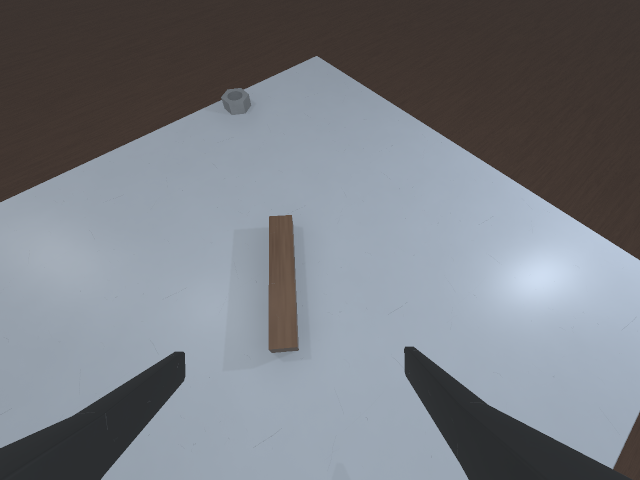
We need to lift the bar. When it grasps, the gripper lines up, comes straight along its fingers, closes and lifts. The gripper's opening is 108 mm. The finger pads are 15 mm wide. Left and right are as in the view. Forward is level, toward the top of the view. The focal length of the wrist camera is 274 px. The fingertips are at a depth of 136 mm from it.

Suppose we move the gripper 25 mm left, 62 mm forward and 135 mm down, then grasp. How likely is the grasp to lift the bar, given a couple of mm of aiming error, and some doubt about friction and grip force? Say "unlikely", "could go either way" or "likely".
likely
